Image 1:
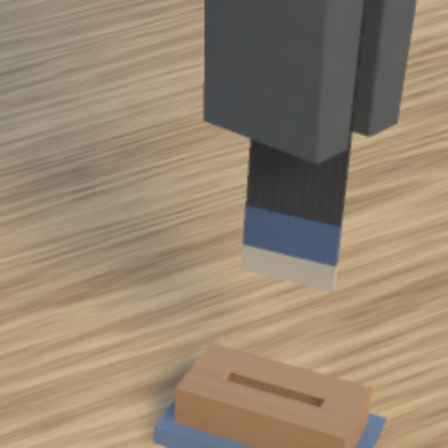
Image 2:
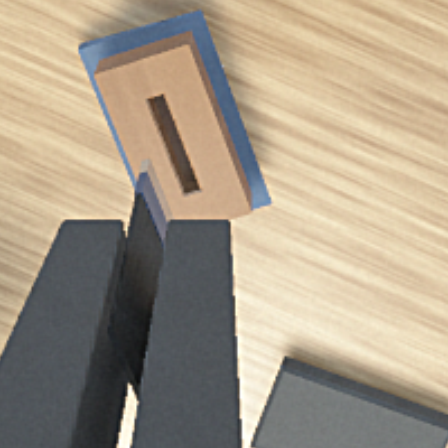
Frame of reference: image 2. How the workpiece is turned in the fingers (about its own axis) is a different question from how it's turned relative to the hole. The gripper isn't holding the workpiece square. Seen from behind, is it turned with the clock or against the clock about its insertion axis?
It's turned against the clock.

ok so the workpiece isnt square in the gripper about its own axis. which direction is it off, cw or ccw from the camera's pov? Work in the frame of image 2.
ccw
